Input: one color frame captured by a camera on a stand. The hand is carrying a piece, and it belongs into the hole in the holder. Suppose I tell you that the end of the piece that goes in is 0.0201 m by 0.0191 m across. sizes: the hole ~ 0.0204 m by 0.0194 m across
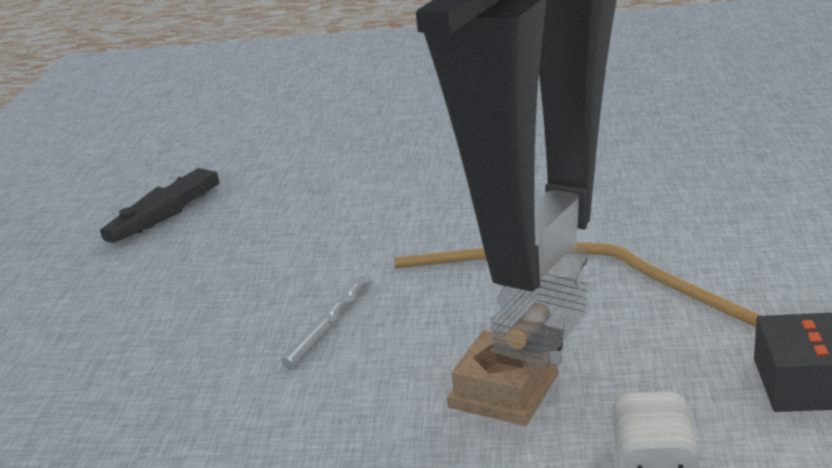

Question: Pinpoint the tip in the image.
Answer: (539, 355)

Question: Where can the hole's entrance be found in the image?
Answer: (501, 356)

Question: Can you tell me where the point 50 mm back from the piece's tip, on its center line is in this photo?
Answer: (543, 232)

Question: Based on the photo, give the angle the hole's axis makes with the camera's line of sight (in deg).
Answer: 54°

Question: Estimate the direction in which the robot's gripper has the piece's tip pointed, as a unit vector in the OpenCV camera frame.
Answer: [0.02, 0.91, 0.42]

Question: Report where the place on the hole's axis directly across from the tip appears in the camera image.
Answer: (500, 354)

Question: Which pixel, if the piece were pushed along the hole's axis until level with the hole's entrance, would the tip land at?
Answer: (539, 357)

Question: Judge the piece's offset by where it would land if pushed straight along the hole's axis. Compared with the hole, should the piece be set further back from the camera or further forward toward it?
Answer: Further back

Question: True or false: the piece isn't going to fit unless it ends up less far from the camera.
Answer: False

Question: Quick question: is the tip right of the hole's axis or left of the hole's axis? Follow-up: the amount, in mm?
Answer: right, 14 mm

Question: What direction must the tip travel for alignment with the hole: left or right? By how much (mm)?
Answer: left, 14 mm

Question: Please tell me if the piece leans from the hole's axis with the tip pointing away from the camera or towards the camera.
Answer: towards

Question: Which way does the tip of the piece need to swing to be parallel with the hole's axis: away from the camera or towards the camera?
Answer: away

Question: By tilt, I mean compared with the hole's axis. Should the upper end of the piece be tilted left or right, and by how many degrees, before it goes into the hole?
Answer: Left, 5 degrees

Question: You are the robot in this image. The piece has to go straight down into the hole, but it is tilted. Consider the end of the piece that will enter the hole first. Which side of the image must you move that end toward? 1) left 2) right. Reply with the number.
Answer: 2
